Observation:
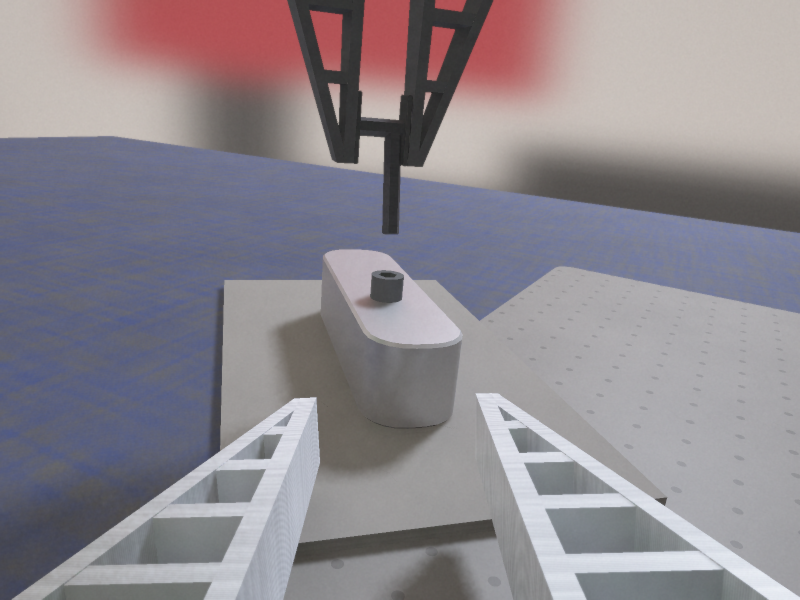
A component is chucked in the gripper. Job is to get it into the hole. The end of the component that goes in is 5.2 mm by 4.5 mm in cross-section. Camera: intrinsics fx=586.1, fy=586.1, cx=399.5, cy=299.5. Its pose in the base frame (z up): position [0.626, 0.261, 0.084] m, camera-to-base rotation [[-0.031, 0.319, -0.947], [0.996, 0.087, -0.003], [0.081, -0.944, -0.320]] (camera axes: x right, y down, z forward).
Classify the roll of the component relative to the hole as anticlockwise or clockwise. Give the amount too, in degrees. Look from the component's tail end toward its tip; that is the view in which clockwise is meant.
2° anticlockwise

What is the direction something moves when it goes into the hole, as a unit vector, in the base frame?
[0.00, 0.00, -1.00]

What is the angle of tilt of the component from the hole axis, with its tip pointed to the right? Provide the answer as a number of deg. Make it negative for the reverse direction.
3

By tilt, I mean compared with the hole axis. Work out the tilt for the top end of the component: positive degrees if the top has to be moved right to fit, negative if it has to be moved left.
+3°

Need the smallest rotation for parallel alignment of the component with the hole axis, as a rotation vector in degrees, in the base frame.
[-3, 11, 0]

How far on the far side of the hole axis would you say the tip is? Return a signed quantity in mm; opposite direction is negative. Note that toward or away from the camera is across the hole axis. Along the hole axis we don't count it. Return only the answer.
-0.1

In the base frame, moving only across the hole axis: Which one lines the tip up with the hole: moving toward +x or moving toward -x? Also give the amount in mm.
0.1 mm -x

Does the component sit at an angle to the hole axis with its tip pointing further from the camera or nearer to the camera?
Nearer

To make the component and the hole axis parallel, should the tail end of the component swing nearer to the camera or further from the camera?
Nearer
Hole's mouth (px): (387, 274)
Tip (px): (390, 234)
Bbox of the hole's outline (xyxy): [378, 272, 396, 277]
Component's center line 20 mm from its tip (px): (392, 164)
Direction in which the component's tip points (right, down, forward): [-0.03, 0.99, 0.14]
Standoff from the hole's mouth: 12.5 mm
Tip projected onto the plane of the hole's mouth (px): (387, 274)
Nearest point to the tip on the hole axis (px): (391, 234)
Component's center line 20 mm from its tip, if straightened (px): (395, 165)
